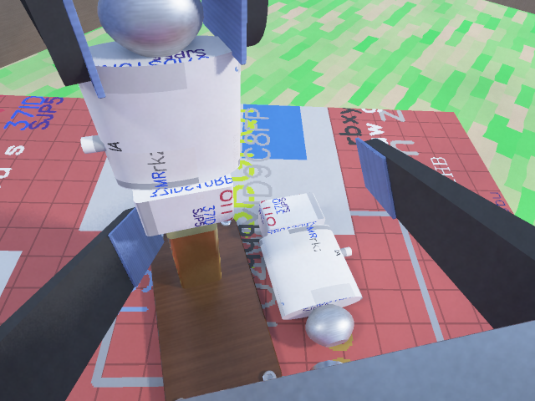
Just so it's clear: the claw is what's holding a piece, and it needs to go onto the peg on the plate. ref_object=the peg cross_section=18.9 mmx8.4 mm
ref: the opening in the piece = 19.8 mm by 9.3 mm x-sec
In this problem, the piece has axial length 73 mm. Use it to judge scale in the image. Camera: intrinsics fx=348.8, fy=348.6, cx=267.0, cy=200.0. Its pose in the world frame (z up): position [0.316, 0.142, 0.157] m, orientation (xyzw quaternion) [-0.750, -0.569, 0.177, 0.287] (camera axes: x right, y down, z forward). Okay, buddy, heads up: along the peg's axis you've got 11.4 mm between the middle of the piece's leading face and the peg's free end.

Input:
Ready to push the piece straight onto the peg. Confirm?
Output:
Yes. It's lined up and straight, so slide it straight on.
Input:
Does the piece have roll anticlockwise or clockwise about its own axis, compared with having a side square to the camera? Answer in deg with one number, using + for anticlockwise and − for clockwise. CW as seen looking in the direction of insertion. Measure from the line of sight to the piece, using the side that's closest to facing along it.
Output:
1
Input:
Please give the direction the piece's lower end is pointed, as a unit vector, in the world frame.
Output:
[0.00, -0.01, -1.00]
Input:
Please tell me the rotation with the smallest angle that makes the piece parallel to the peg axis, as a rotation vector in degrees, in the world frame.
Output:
[0, 0, 0]
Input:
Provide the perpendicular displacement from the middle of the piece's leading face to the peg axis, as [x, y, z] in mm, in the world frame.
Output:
[0.2, 0.2, 0.0]
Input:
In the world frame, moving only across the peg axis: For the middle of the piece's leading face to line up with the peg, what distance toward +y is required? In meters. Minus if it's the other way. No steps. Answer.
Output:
0.0002
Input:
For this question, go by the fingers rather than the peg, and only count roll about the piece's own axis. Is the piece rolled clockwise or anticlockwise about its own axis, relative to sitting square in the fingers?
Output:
Clockwise
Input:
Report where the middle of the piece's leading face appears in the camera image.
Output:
(187, 206)
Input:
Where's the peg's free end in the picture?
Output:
(191, 225)
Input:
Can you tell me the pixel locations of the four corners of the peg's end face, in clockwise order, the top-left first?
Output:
(164, 222), (213, 212), (218, 229), (167, 240)
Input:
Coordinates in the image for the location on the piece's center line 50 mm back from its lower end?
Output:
(164, 80)
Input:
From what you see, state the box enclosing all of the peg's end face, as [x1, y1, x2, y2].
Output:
[164, 212, 218, 240]
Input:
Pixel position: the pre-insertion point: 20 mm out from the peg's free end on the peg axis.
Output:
(185, 191)
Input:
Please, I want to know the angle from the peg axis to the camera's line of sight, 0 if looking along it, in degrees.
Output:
36°
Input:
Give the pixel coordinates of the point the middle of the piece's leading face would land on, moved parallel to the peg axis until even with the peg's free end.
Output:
(190, 225)
